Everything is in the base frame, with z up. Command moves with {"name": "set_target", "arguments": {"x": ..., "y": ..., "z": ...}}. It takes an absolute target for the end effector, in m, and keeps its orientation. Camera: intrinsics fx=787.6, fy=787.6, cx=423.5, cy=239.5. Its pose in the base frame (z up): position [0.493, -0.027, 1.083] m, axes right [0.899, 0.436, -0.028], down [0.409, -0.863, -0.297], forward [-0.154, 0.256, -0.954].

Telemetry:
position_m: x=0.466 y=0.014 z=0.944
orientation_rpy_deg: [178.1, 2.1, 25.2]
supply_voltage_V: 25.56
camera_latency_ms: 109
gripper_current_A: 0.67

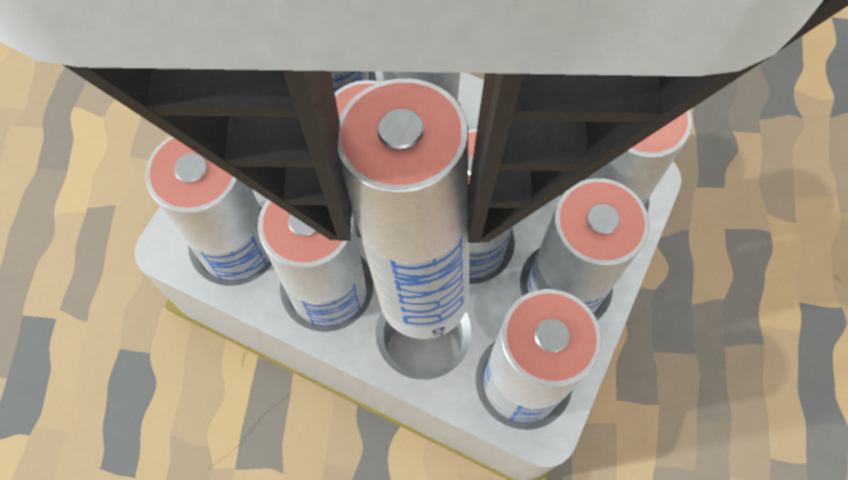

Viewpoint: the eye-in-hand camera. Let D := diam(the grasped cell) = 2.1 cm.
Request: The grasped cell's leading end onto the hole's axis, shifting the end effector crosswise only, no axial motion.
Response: {"name": "set_target", "arguments": {"x": 0.466, "y": 0.013, "z": 0.944}}
